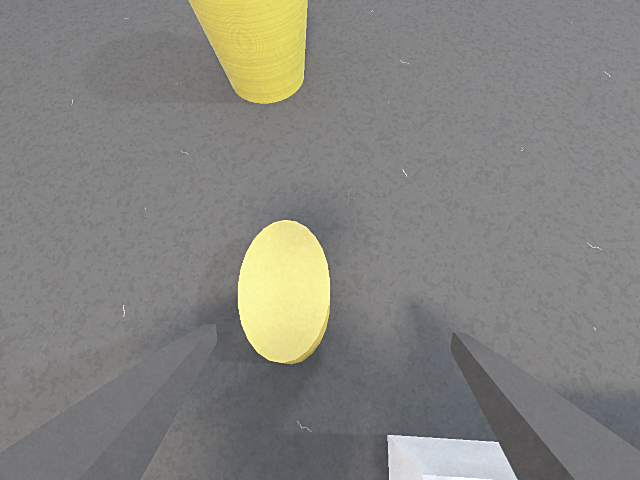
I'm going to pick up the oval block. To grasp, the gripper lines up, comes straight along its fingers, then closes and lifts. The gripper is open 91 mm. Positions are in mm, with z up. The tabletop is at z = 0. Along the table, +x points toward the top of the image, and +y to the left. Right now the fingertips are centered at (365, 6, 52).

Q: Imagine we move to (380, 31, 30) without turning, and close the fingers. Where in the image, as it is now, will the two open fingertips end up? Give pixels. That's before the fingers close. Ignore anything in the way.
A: (188, 306) and (376, 312)

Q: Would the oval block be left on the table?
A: No
